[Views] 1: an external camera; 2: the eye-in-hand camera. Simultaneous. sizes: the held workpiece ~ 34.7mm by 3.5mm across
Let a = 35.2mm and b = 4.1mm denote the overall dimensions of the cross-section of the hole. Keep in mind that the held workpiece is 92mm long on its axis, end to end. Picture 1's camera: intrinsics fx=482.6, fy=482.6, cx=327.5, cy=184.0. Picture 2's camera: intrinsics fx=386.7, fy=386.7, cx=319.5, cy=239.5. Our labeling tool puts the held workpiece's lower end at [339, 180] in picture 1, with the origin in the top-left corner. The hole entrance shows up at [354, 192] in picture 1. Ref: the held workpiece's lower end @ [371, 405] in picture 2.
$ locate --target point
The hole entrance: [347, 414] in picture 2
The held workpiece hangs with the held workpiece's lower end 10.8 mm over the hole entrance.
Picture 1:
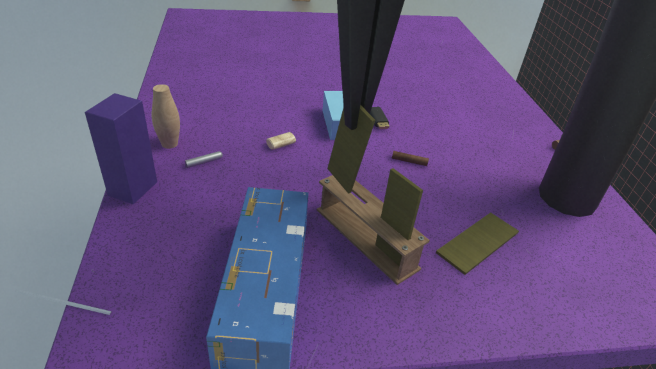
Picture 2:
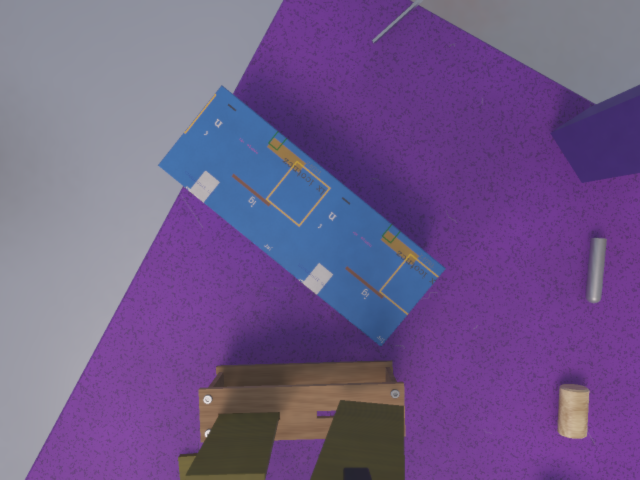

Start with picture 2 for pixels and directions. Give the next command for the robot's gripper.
Tilt the held workpiece's tail end 11 deg to the right and 4 deg further from the camera, pivoting on its tip. Shift the held workpiece 14.1 mm to the left and 7.2 mm further from the camera. Then slide it straight in.
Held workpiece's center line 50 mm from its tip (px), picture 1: [350, 143]
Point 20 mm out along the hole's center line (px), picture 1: [356, 176]
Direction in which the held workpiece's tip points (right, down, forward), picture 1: [-0.18, 0.64, 0.75]
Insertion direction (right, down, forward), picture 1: [-0.08, 0.77, 0.63]
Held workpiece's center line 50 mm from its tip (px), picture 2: [362, 456]
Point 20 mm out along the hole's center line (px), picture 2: [350, 432]
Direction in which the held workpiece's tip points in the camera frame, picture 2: [0.21, 0.00, 0.98]
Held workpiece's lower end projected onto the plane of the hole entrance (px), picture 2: [369, 397]
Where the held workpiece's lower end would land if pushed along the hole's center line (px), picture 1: [338, 189]
